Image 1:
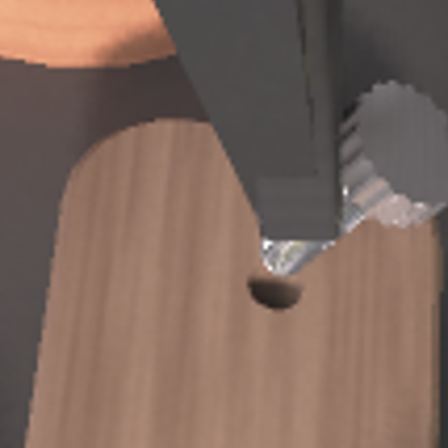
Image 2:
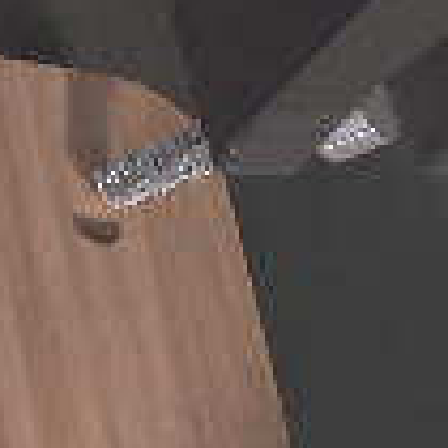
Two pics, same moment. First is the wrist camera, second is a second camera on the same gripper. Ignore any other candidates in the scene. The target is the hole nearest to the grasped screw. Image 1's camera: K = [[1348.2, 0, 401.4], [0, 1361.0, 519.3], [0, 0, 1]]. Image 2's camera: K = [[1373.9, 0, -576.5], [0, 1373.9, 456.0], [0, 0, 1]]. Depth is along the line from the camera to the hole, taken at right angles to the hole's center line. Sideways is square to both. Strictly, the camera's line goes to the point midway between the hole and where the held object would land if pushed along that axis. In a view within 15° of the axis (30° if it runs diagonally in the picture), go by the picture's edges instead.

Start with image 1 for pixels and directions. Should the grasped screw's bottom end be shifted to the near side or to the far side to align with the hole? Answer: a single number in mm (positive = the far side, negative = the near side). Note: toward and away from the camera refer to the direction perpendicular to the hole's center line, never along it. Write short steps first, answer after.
Image 1: tip at [279, 254], hole at [275, 286]
Image 2: tip at [109, 189], hole at [96, 220]
Let g be the gap along the axis, d the offset away from image 1's camera, and s the offset to the right in image 1
s ≈ -0.2 mm
In image 1 it looks 2.5 mm out along the axis: 0.54 g + 0.84 d = 2.5
In image 2 it looks 2.2 mm out along the axis: 0.75 g + 0.49 d + 0.44 s = 2.2
Solving: g = 1.9 mm, d = 1.8 mm
Answer: -1.8
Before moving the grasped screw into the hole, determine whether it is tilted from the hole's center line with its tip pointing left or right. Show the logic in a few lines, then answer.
Tip at [279, 254]
10 mm back along its center line: [347, 198]
If it were straight, that would be at [294, 178]
The difference has a component of 55.8 px right
At about 13.54 px/mm, that's 55.8 / 13.54 = 4.1 mm
Its rear end leans asin(4.1 / 10) = 24° that way, so its tip points left
Answer: Left
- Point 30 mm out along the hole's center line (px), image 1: [329, 20]
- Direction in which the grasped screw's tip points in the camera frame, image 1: [-0.58, 0.27, 0.77]
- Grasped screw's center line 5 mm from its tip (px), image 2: [172, 161]
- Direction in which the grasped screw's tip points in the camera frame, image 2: [-0.58, 0.27, 0.77]
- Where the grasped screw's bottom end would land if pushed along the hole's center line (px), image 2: [93, 202]
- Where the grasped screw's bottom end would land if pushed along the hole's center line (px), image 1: [276, 268]
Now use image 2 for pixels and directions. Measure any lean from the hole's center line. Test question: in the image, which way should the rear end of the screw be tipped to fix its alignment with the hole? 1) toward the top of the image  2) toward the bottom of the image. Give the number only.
1
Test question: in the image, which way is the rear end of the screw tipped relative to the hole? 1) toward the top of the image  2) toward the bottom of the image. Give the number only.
2
